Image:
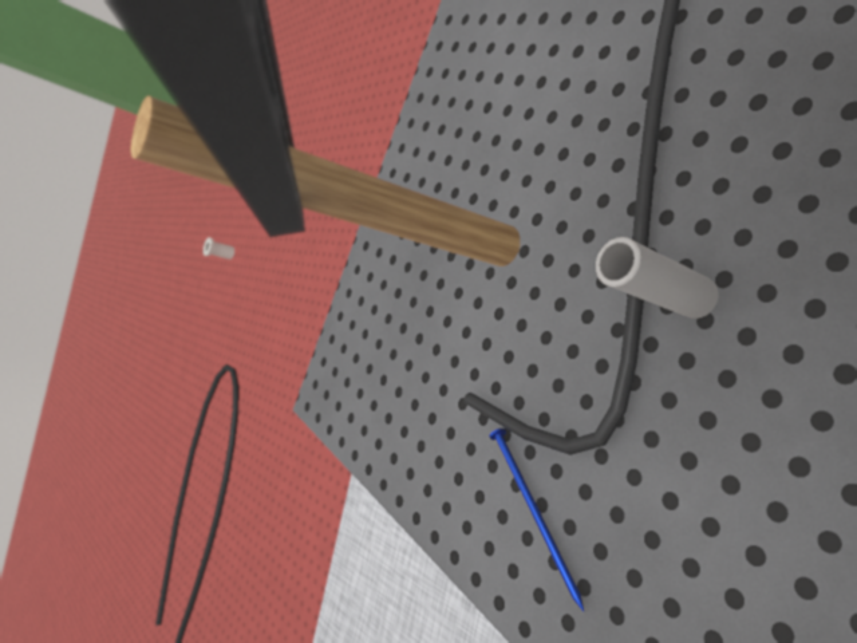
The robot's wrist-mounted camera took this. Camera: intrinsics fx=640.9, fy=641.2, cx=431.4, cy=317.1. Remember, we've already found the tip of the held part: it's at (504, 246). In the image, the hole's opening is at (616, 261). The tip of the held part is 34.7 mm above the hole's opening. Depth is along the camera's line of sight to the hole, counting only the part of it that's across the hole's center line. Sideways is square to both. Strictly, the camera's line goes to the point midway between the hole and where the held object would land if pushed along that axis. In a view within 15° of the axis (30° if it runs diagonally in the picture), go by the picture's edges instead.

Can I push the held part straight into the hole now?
No. Tilt the held part's tail end 2° up in the image and 2° toward the camera, pivoting on its tip. Shift the held part 7.1 mm up in the image and 6.1 mm toward the camera. Then push it straight in.
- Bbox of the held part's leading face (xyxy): [490, 225, 520, 266]
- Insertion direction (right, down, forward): [0.73, 0.19, 0.65]
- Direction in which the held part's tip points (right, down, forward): [0.77, 0.16, 0.62]
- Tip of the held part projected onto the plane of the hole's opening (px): (588, 278)
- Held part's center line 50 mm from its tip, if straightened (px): (329, 177)
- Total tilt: 3°
